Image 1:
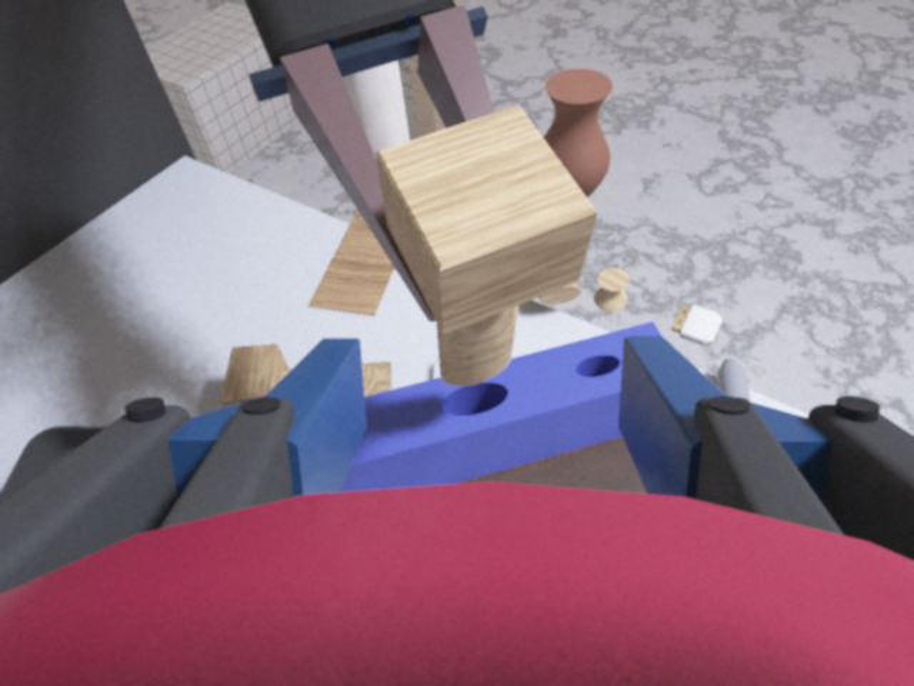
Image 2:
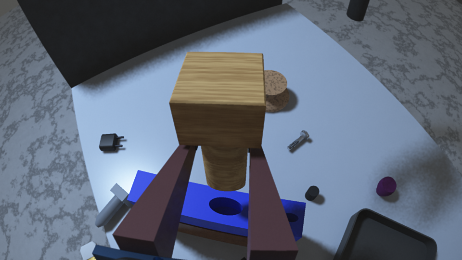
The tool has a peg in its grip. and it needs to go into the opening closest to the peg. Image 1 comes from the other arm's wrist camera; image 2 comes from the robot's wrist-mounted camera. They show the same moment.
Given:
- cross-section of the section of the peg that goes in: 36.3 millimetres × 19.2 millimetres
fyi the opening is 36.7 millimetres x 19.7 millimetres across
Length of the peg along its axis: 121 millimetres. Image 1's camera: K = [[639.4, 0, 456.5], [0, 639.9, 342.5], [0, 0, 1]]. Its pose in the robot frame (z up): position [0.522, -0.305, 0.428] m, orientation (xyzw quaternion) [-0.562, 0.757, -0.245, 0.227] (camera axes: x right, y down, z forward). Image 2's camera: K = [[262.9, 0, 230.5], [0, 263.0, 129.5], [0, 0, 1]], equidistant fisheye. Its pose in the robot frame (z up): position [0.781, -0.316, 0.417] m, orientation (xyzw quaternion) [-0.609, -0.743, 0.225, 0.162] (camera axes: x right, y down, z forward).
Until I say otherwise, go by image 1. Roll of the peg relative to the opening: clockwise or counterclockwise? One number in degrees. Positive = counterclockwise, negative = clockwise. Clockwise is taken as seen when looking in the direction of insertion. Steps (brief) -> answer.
Across its tip, its midline runs from [441, 378] to [510, 350]
Matched to the opening, that would run from [439, 373] to [512, 355]
So it's rolled about 9° counterclockwise
Final answer: 9

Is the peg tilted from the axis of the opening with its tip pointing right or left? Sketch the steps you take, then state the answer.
Tip at [476, 364]
50 mm back along its center line: [478, 306]
If it were straight, that would be at [470, 290]
The difference has a component of 6.2 px right
At about 2.47 px/mm, that's 6.2 / 2.47 = 2.5 mm
Its rear end leans asin(2.5 / 50) = 3° that way, so its tip points left
Final answer: left

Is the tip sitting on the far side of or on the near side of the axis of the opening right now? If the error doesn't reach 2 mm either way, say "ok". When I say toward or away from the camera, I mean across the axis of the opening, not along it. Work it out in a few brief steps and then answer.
Image 1: tip at [476, 364], opening at [475, 398]
Image 2: tip at [226, 182], opening at [225, 206]
Let g be the gap along the axis, d the offset away from image 1's camera, and s the offset to the right in image 1
s ≈ 1.9 mm
In image 1 it looks 16.1 mm out along the axis: 0.56 g + 0.83 d = 16.1
In image 2 it looks 21.7 mm out along the axis: 0.27 g - 0.78 d + 0.56 s = 21.7
Solving: g = 44.9 mm, d = -10.9 mm
Final answer: near side

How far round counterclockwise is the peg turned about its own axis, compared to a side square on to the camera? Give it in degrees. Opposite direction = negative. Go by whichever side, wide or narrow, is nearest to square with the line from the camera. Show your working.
Across its tip, its midline runs from [441, 378] to [510, 350]
Square to the camera, that would run from [438, 362] to [514, 365]
So it's rolled about 27° counterclockwise
Final answer: 27

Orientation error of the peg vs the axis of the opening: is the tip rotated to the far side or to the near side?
far side

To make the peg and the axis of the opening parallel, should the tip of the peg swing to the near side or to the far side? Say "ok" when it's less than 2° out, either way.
near side
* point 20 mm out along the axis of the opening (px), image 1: [473, 376]
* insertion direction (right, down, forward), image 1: [0.07, 0.63, 0.78]
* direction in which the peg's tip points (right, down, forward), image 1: [0.01, 0.49, 0.87]
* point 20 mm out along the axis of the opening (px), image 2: [224, 200]
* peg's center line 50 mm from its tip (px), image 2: [224, 149]
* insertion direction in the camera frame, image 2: [0.03, 0.53, 0.85]
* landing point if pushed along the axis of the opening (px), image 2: [228, 196]
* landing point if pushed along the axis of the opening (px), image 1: [480, 415]
